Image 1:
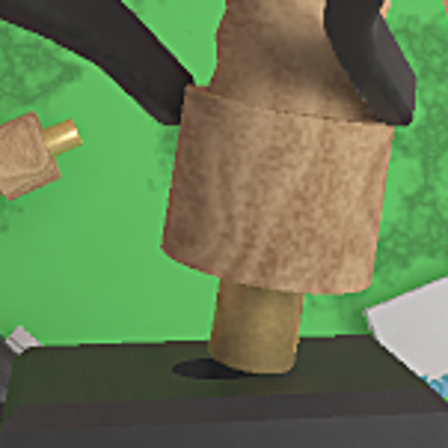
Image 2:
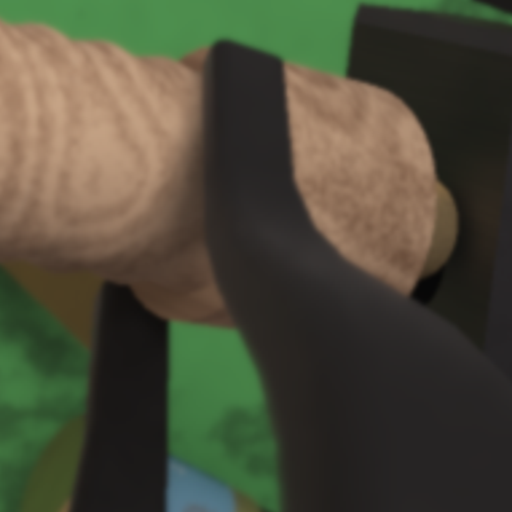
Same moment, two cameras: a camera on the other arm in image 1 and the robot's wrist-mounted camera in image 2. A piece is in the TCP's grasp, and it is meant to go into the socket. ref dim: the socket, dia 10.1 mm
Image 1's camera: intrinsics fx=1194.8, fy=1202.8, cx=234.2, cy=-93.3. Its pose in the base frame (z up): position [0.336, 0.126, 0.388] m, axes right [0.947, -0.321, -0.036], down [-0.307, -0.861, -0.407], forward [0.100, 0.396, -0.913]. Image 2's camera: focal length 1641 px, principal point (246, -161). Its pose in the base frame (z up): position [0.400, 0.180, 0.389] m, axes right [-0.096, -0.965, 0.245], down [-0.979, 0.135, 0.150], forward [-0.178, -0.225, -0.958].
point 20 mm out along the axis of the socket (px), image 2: (236, 253)
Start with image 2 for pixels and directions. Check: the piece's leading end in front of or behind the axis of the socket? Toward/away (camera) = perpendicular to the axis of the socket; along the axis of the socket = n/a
in front
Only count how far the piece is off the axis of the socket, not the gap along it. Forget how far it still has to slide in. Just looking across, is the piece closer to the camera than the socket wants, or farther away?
closer
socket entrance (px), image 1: (217, 368)
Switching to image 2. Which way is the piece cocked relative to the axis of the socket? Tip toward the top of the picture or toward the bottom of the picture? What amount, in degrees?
down, 7°
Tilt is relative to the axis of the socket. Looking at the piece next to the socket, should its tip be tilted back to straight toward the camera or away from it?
Its tip should be tilted back toward the camera.
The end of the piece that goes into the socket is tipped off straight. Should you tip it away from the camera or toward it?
toward
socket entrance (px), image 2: (411, 255)
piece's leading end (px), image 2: (422, 227)
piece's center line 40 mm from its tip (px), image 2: (74, 154)
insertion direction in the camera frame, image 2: [0.84, 0.14, 0.52]
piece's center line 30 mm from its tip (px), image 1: (293, 81)
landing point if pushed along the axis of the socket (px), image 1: (250, 373)
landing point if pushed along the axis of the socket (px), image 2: (434, 228)
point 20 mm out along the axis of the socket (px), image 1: (217, 181)
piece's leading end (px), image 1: (250, 359)
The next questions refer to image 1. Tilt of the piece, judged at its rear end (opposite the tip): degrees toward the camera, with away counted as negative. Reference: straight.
4°
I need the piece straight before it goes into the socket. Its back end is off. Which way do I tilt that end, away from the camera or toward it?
Away from the camera.
